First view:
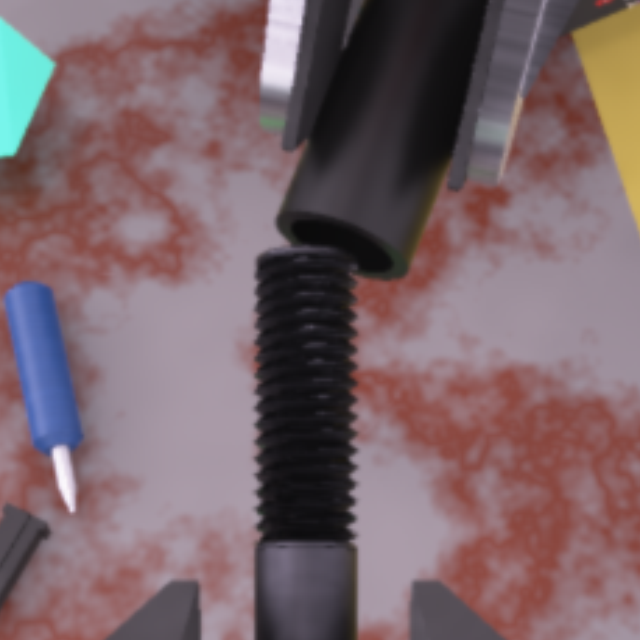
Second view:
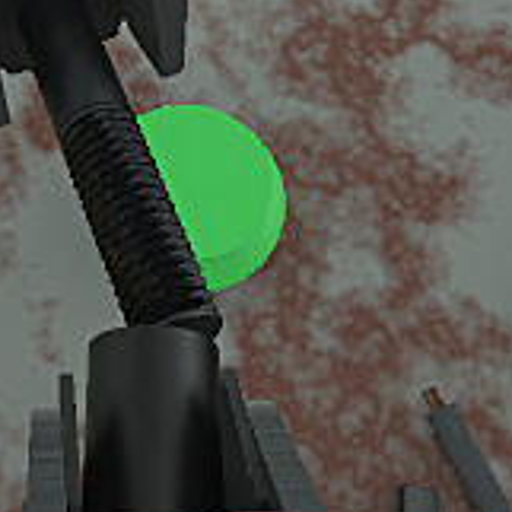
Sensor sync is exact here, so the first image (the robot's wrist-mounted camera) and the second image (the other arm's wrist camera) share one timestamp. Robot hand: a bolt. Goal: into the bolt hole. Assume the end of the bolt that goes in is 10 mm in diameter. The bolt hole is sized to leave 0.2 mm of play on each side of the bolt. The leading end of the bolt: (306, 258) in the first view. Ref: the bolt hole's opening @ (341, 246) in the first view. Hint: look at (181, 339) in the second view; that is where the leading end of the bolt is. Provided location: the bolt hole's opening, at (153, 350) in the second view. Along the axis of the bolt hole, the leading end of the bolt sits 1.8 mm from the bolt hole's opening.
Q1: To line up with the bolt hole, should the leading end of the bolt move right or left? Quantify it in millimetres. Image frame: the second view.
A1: left, 2.9 mm
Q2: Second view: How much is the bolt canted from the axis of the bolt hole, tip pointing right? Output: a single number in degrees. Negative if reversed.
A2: +21
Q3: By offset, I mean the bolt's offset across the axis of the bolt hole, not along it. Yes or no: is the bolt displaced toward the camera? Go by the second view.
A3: No
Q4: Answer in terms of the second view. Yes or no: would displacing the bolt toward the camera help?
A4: Yes
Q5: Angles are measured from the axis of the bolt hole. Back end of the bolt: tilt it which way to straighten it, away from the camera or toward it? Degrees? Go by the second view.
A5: Toward the camera, 4°
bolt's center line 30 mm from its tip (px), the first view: (306, 573)
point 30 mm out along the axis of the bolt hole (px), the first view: (225, 541)
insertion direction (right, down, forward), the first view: [0.35, -0.93, 0.14]
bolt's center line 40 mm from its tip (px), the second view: (66, 52)
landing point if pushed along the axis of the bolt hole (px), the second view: (181, 356)
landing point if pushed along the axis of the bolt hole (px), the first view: (312, 241)
